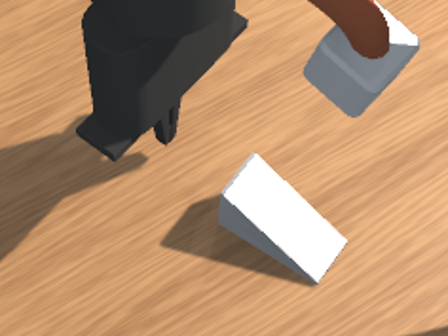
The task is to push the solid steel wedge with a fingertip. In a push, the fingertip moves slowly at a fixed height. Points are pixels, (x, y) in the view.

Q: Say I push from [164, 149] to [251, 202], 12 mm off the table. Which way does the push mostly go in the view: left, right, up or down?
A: right

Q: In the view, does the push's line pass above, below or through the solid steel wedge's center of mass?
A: Through it

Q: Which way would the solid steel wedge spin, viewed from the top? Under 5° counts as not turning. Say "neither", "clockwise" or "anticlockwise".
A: neither
